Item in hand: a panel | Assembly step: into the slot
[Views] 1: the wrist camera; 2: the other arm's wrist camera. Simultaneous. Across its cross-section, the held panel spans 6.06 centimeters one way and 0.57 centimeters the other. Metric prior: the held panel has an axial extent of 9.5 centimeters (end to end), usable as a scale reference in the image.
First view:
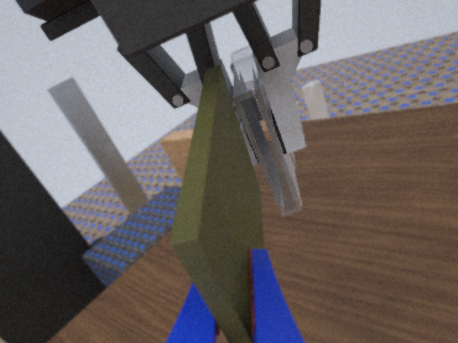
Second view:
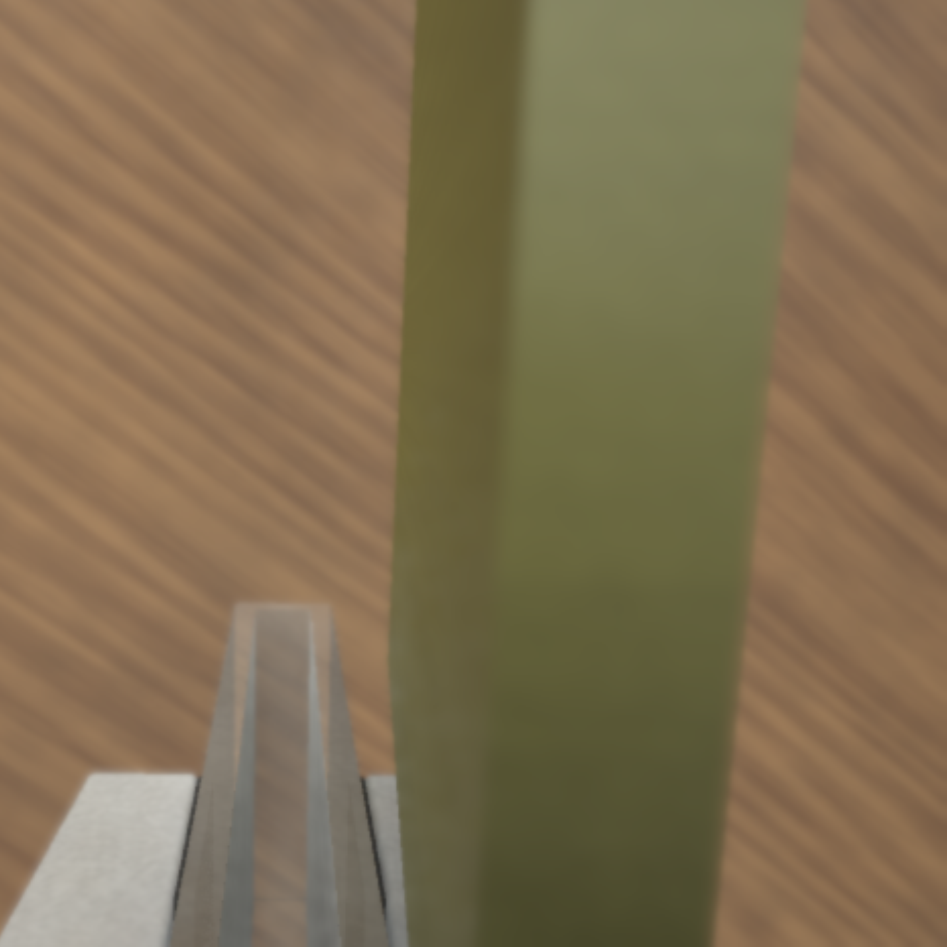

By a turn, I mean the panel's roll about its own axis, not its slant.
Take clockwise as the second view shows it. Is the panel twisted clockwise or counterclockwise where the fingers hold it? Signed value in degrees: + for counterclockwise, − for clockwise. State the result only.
+17
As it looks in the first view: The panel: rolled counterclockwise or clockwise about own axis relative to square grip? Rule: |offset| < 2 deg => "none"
counterclockwise
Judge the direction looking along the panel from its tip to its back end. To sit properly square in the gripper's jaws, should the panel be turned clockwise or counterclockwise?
counterclockwise
